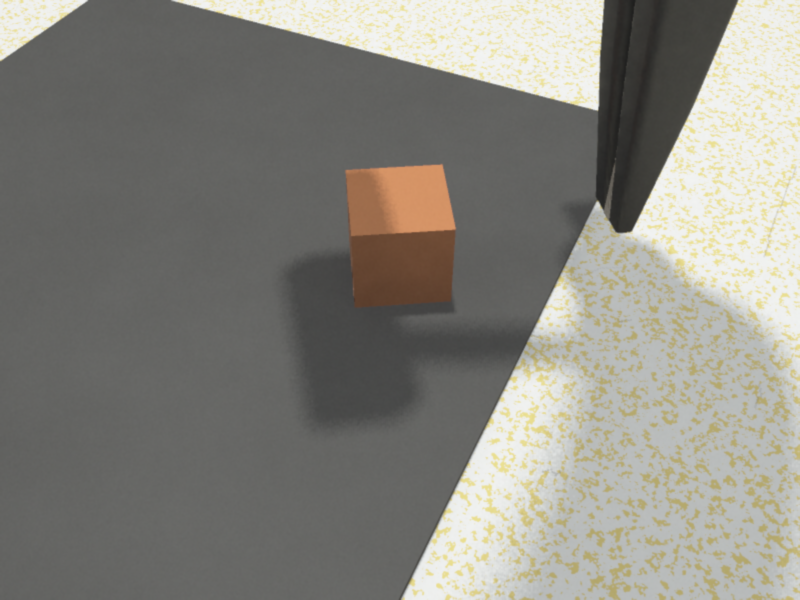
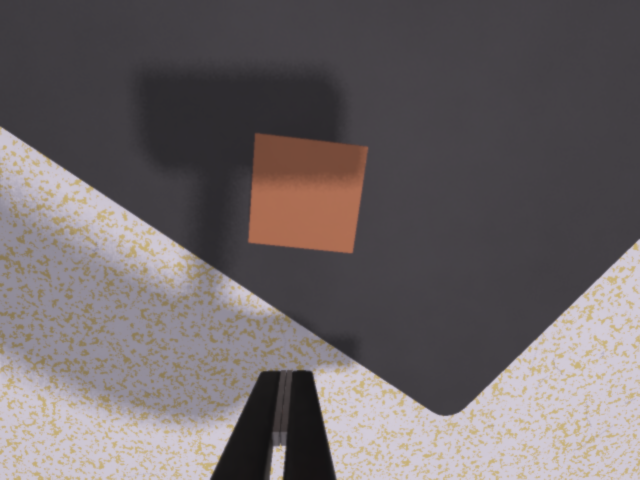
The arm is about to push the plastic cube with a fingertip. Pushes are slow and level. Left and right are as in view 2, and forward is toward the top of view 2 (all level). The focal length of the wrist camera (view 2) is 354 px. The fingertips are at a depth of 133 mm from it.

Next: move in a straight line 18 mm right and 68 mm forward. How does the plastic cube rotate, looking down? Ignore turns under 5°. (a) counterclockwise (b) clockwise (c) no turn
a
